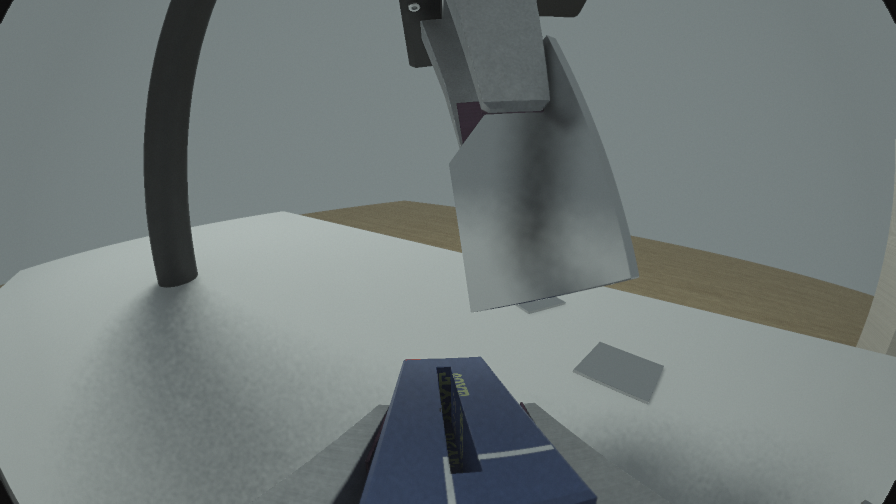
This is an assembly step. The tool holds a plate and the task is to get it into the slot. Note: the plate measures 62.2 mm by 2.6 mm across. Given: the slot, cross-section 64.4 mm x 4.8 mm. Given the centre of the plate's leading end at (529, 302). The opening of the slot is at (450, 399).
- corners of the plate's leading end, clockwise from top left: (471, 312), (630, 279), (639, 277), (478, 311)

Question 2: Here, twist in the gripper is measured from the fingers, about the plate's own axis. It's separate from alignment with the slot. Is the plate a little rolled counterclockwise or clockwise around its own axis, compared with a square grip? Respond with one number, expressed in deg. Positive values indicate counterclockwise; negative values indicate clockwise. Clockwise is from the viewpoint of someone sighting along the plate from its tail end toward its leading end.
+21

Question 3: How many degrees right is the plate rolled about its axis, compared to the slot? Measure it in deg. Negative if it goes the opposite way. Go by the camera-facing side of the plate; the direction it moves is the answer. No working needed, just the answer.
+17

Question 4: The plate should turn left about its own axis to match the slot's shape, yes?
yes
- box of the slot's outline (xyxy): [436, 366, 482, 473]
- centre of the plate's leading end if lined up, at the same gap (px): (448, 305)
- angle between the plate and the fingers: 10°
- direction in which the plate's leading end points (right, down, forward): [0.13, 0.97, -0.21]
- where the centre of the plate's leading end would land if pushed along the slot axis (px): (528, 395)

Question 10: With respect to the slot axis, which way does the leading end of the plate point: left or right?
right

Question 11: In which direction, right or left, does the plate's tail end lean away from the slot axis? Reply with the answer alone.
left

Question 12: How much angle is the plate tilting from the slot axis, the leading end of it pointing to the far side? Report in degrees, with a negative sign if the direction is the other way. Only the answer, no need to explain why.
-5

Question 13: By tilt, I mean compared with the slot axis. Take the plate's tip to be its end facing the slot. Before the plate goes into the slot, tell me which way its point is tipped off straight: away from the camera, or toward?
Toward
